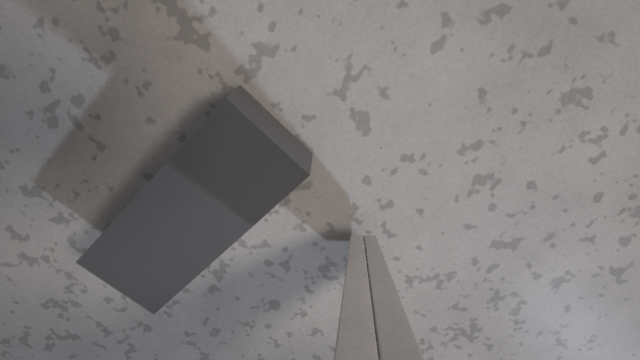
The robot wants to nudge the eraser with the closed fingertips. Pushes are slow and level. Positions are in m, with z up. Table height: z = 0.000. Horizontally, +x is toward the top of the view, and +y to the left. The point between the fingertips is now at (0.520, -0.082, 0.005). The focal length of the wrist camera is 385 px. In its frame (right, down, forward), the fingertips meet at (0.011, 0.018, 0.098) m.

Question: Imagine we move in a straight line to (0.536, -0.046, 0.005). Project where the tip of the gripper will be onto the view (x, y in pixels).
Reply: (212, 192)

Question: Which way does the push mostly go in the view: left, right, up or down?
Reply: left

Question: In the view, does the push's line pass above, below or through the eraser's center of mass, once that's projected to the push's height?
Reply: Above it

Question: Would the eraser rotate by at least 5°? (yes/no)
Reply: yes

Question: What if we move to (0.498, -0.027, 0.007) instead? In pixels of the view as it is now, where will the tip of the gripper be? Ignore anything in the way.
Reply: (159, 318)

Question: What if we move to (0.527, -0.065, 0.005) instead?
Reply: (294, 228)

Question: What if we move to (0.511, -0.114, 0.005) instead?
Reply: (482, 281)
